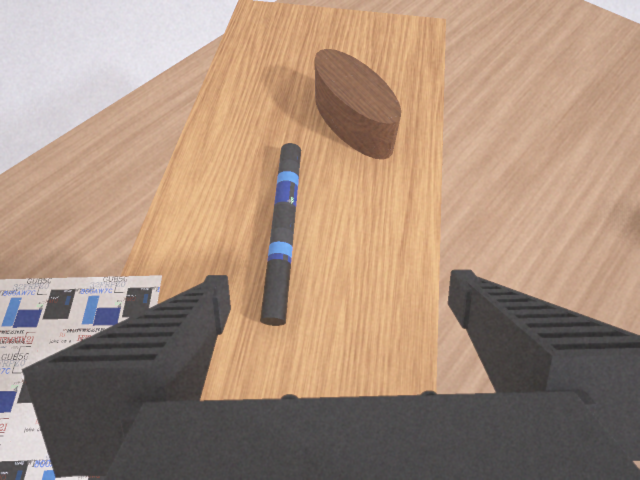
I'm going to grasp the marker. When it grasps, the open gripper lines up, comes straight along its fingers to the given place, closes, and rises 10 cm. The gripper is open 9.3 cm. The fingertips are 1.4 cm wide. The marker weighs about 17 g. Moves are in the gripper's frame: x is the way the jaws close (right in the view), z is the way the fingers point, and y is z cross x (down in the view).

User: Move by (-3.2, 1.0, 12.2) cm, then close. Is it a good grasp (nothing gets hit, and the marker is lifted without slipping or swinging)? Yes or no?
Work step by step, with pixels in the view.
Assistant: Open fingertips: (215, 225) and (348, 222)
Their height above the table: 1.1 cm
Way in: clear.
The fingers overlap it by 1.6 cm from their tips.
Width at the pads: 1.5 cm
Once gripped, the pads press on it about 5° from head-on.
Weight: about 17 g
Center of mass: (283, 226)
The pads can hold that.
Answer: Yes
